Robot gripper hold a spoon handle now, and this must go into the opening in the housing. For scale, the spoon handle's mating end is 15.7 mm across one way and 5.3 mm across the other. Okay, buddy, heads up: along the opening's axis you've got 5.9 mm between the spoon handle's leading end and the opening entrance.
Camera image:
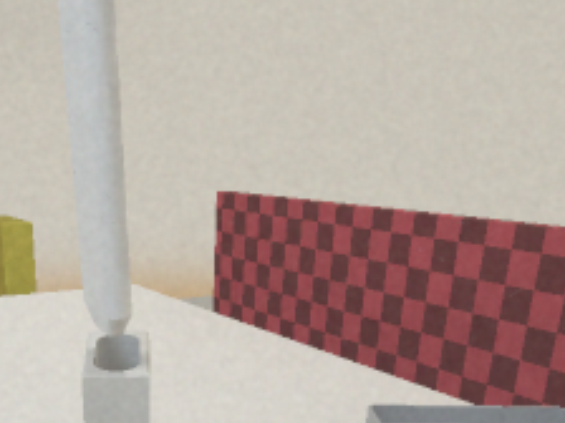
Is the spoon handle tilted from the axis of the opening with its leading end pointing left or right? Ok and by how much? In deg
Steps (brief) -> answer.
Leading end at [109, 328]
30 mm back along its center line: [96, 151]
If it were straight, that would be at [103, 151]
The difference has a component of 7.4 px left
At about 6.12 px/mm, that's 7.4 / 6.12 = 1.2 mm
Its tail end leans asin(1.2 / 30) = 2° that way, so its leading end points right
Answer: 2 degrees right
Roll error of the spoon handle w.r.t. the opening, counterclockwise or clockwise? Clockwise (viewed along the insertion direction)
counterclockwise
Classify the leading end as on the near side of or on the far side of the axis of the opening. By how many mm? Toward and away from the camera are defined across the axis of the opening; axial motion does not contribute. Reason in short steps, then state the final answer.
Leading end at [109, 328], opening at [117, 351]
Gap along the axis ≈ 5.9 mm
Pushed straight in, it lands at [109, 358]
Its miss has a component of 7.1 px to the near side
Scale that way ≈ 1.98 px/mm
Offset = 7.1 / 1.98 = 3.6 mm
Answer: 3.6 mm to the near side
